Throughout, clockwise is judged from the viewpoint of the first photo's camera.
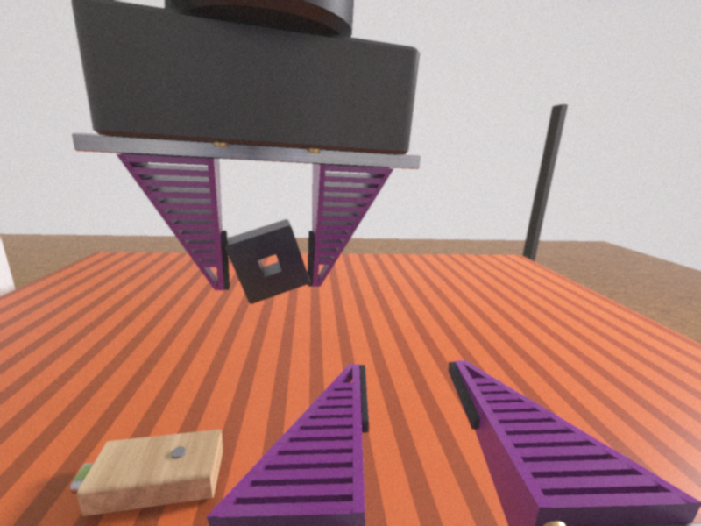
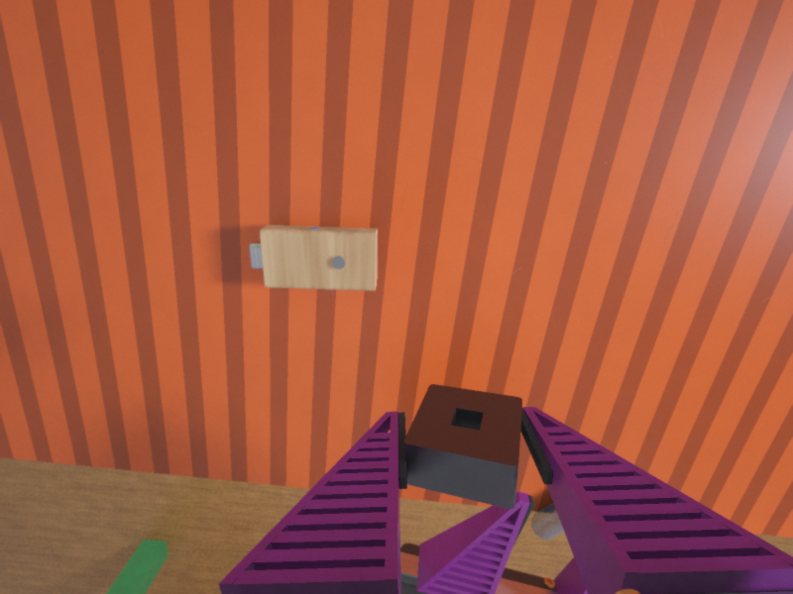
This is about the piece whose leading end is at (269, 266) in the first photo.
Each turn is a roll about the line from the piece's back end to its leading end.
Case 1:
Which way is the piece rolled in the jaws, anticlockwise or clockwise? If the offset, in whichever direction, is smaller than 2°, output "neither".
anticlockwise

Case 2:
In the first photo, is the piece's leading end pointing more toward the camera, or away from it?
toward
